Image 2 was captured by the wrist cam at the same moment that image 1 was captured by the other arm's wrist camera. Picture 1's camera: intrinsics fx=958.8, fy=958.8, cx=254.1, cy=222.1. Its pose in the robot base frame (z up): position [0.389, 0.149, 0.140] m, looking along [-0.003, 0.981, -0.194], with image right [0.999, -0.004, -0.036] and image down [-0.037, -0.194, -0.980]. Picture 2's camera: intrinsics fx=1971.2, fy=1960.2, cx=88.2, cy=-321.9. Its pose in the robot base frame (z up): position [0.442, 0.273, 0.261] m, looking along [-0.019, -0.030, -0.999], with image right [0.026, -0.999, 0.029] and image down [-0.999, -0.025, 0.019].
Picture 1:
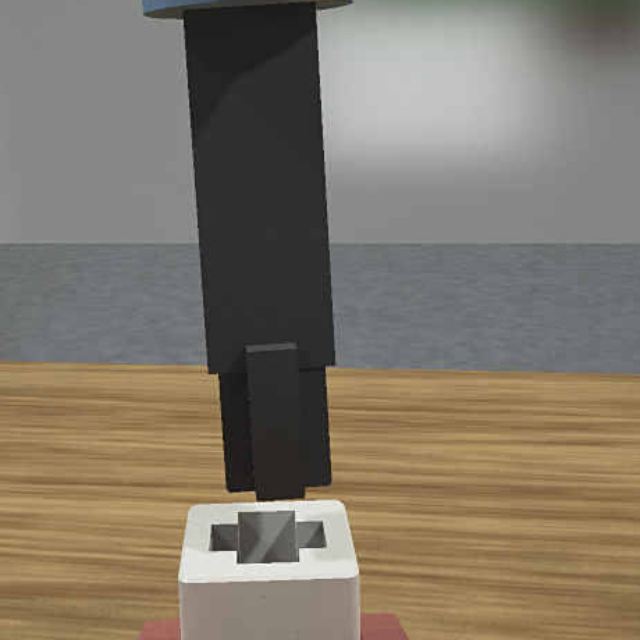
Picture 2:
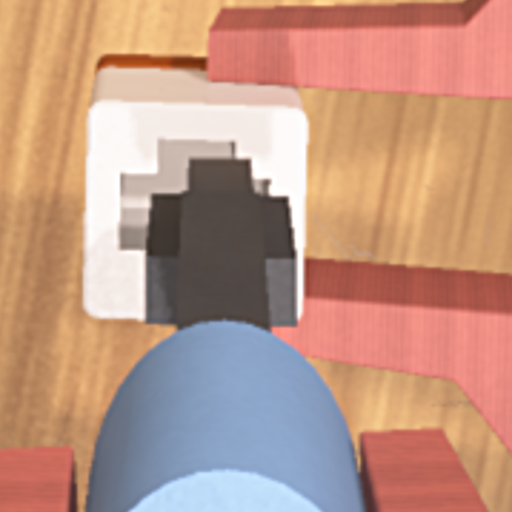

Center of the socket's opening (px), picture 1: (267, 535)
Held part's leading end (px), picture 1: (278, 480)
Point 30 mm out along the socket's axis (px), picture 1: (259, 293)
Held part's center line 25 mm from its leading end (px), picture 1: (265, 272)
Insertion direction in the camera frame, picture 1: [0.03, 0.99, 0.13]
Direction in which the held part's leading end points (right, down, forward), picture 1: [0.06, 0.99, 0.10]
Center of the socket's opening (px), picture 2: (194, 214)
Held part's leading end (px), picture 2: (220, 223)
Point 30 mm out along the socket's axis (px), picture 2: (200, 324)
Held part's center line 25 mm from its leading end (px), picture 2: (221, 328)
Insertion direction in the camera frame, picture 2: [0.04, -0.01, 1.00]
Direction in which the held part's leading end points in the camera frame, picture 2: [0.06, -0.04, 1.00]
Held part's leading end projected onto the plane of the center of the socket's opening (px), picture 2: (217, 199)
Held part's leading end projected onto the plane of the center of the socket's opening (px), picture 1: (280, 543)
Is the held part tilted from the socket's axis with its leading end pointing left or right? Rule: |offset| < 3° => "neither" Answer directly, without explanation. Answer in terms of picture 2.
neither
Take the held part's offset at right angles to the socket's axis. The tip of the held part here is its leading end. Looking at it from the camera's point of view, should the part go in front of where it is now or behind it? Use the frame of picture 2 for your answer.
behind
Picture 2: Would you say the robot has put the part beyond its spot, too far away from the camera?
No
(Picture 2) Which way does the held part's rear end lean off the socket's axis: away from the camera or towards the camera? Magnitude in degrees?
Away, 2°
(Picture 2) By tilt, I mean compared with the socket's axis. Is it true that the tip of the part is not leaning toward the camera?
No
